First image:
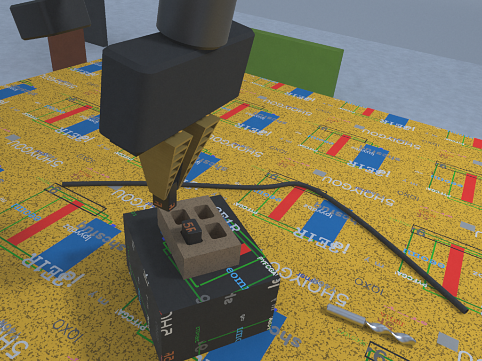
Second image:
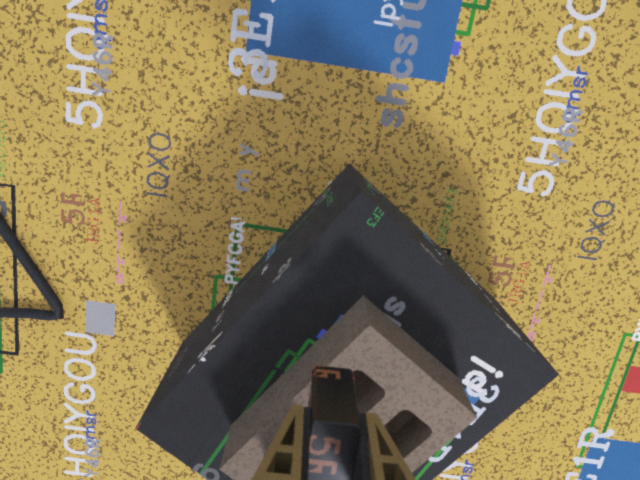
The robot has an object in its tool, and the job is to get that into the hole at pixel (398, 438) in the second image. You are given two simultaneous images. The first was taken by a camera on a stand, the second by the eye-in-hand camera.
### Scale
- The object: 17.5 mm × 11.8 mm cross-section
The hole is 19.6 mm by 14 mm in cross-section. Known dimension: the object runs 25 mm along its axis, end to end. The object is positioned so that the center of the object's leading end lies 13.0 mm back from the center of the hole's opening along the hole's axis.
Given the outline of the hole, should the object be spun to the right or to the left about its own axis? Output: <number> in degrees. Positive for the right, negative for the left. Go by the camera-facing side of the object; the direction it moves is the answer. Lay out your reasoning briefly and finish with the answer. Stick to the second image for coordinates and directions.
Across its leading end, its midline runs from (309, 390) to (350, 395)
Matched to the hole, that would run from (314, 380) to (344, 405)
So it's rolled about 36° to the left
So: 36
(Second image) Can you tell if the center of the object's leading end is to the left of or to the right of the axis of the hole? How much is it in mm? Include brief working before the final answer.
Leading end at (330, 393), hole at (398, 438)
Gap along the axis ≈ 13.0 mm
Pushed straight in, it lands at (329, 368)
Its miss has a component of 59.1 px to the left
Scale that way ≈ 3.11 px/mm
Offset = 59.1 / 3.11 = 19.0 mm
So: 19.0 mm left
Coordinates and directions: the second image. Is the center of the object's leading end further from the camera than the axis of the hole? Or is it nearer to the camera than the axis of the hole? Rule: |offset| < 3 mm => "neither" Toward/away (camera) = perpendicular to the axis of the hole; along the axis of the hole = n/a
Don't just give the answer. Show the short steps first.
The second image: leading end at (330, 393), hole at (398, 438)
The first image: leading end at (164, 205), hole at (203, 211)
Let g be the gap along the axis, d the offset away from the second image's camera, and s the offset to the right in the second image
s ≈ -19.0 mm
In the second image it looks -15.2 mm out along the axis: 0.64 g + 0.77 d + 0.06 s = -15.2
In the first image it looks 3.9 mm out along the axis: 0.79 g - 0.16 d + 0.59 s = 3.9
Solving: g = 13.2 mm, d = -29.2 mm
So: nearer
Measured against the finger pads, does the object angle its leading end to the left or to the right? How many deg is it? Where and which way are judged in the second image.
0 degrees
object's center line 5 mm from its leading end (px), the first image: (164, 200)
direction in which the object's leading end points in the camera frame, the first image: [-0.09, 0.83, 0.54]
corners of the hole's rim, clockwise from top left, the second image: (362, 444), (405, 406), (435, 431), (392, 467)
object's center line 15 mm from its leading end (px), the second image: (331, 427)
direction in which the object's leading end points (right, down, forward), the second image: [0.01, -0.28, 0.96]
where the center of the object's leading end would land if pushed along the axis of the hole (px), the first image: (164, 217)
